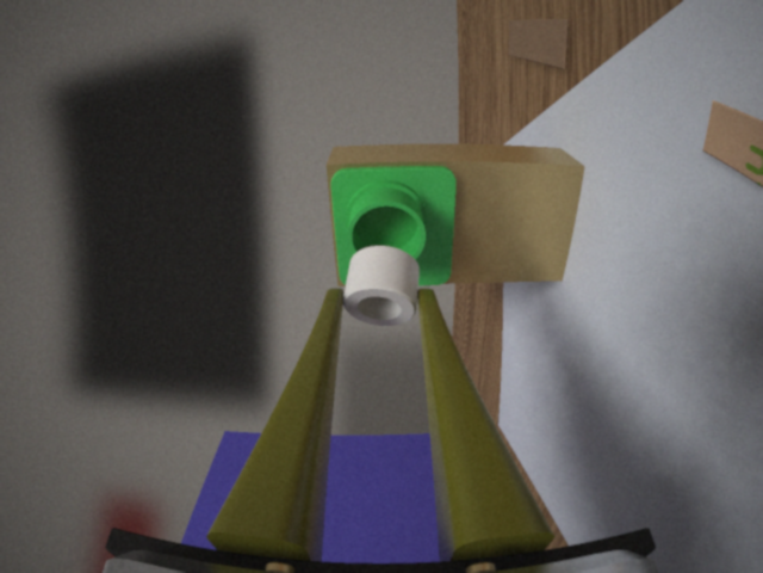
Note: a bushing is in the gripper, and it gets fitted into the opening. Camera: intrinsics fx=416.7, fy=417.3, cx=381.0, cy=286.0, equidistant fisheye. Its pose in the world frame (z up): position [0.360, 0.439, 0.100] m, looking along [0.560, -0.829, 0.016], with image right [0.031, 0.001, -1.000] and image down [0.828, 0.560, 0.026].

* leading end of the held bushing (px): [384, 268]
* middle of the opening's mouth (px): [386, 237]
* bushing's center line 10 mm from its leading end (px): [381, 290]
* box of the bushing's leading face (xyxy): [350, 245, 419, 288]
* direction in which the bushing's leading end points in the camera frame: [0.11, -0.82, 0.56]
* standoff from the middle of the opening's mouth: 27.1 mm
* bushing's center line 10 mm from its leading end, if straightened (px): [384, 283]
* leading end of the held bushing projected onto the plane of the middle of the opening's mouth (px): [384, 235]

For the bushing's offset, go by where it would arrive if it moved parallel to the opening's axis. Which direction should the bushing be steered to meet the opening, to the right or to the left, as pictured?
It should be steered to the right.

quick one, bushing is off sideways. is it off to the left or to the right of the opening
to the left

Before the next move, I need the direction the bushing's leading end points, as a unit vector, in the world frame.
[-0.36, -0.92, -0.12]

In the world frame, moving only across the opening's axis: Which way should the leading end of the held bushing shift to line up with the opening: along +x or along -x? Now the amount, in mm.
1.0 mm +x

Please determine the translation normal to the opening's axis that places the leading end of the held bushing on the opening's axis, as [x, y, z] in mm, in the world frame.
[1.0, 0.0, -1.0]

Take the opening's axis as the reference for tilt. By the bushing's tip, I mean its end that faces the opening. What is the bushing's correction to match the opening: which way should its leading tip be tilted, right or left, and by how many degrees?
Left, 7 degrees

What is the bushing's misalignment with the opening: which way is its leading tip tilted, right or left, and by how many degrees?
Right, 7 degrees

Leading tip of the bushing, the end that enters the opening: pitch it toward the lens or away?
Away

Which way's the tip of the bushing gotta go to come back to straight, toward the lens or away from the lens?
Away
